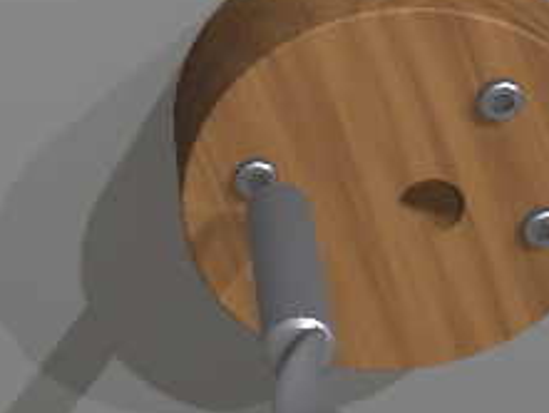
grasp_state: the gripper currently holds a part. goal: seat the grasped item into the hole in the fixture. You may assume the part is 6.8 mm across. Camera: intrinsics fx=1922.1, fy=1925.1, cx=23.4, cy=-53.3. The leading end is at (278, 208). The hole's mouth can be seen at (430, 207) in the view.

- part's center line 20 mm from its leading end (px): (292, 304)
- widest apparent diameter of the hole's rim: 68 px
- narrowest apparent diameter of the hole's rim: 55 px
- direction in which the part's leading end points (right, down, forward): [0.05, -0.33, 0.94]
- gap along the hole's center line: 7 mm
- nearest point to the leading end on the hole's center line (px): (441, 243)
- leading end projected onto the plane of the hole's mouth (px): (271, 172)
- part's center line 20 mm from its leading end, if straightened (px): (299, 329)
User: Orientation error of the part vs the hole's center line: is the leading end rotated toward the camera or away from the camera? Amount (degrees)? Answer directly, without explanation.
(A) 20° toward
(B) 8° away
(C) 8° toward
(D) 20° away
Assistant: B
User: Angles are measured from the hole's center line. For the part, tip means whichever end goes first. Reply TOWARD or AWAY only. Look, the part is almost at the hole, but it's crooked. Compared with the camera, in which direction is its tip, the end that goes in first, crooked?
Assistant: AWAY
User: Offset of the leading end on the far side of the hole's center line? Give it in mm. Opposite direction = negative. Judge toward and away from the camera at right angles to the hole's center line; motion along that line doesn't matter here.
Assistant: -9
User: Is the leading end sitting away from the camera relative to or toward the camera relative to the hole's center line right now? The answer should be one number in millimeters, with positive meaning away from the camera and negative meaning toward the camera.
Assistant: -9
